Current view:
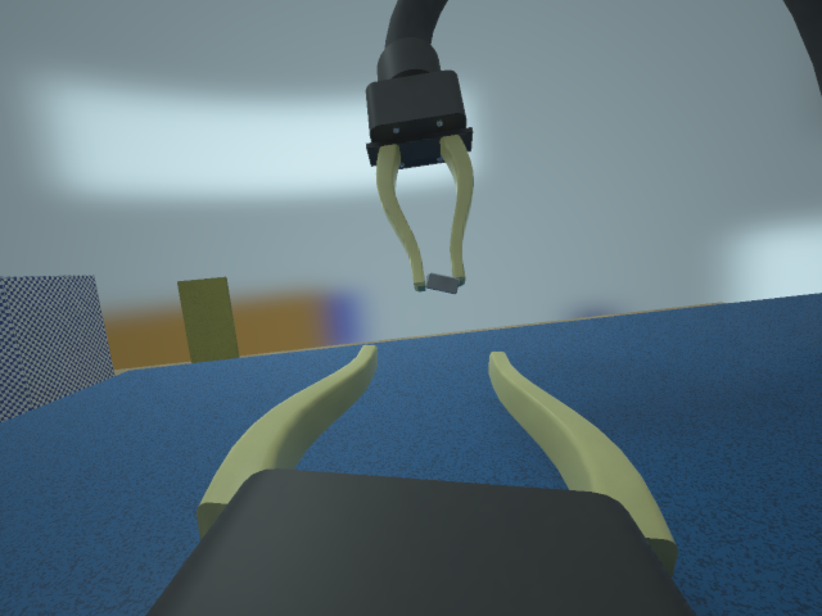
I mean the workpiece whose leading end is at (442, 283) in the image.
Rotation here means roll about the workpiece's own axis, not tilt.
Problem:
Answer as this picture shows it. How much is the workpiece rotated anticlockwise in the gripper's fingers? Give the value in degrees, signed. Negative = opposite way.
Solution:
-19.7

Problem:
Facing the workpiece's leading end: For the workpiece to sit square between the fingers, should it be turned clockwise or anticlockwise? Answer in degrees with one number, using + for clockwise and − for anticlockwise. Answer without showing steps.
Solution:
-19.7

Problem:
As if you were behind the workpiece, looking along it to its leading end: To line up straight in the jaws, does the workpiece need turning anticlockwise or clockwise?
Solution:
clockwise
